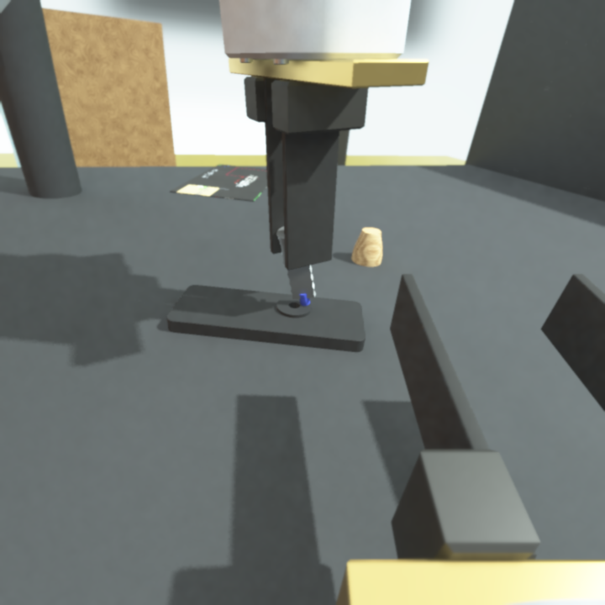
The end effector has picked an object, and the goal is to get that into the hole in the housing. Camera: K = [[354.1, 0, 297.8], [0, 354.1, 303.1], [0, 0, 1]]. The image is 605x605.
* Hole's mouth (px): [294, 305]
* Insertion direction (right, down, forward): [-0.07, 0.85, 0.52]
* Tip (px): [305, 302]
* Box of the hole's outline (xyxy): [288, 302, 299, 308]
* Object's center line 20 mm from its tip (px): [299, 272]
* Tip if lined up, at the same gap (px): [294, 304]

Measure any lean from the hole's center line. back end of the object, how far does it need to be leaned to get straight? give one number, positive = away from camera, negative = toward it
+8°

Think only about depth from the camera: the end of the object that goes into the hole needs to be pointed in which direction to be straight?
Toward the camera

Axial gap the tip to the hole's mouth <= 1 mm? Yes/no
Yes
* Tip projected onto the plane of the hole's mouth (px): [305, 304]

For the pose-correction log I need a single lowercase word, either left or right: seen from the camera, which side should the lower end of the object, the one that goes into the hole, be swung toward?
left

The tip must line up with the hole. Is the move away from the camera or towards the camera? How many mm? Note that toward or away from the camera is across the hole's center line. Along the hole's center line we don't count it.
Towards, 2.2 mm
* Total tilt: 15°
